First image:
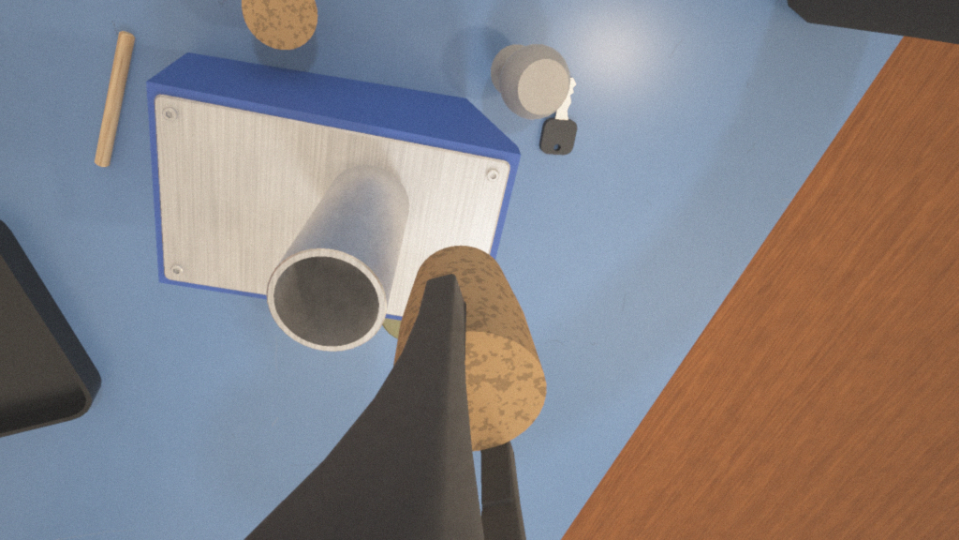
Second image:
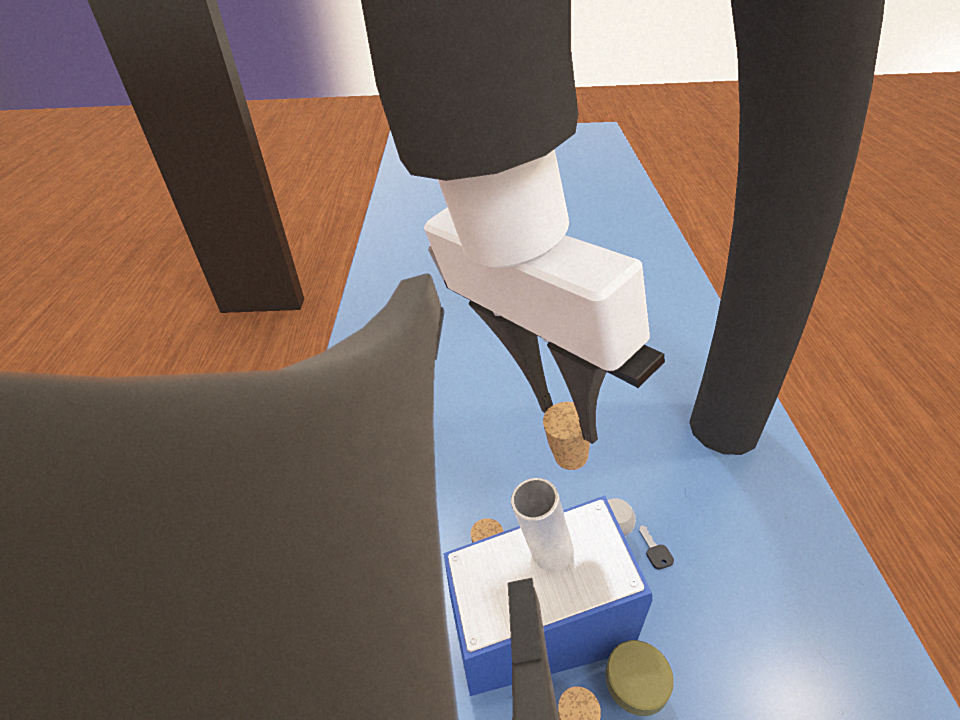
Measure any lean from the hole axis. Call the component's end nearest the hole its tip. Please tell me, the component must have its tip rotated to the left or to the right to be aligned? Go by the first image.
To the right.

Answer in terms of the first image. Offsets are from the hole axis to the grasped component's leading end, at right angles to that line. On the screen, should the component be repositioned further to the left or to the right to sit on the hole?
It should be repositioned further to the left.

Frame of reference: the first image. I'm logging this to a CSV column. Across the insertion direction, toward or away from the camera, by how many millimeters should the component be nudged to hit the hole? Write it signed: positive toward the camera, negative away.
-16

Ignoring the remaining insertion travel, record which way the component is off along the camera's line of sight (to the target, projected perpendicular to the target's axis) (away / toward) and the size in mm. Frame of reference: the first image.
Toward, 16 mm

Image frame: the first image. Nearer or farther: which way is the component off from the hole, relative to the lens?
Nearer

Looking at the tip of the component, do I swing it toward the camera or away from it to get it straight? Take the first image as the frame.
Away

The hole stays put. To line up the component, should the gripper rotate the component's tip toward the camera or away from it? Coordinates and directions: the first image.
Rotate the tip 2° away from the camera.
